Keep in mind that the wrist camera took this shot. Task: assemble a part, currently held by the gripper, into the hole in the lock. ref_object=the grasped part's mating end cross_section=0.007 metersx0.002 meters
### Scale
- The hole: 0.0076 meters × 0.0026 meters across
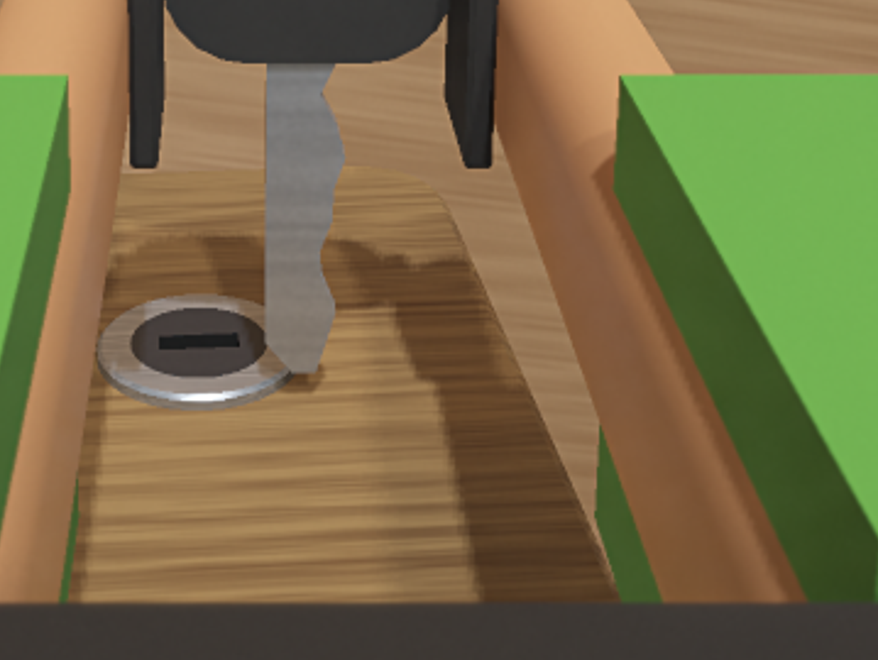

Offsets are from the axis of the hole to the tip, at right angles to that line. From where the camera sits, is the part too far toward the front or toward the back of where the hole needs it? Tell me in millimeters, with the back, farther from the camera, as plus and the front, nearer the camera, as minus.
-7.3 mm
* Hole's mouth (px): [198, 341]
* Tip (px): [303, 367]
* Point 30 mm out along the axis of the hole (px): [197, 42]
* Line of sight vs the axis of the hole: 60°
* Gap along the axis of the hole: 1.7 mm
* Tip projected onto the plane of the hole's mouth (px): [303, 383]
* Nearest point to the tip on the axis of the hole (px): [198, 325]
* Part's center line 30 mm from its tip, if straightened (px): [306, 54]
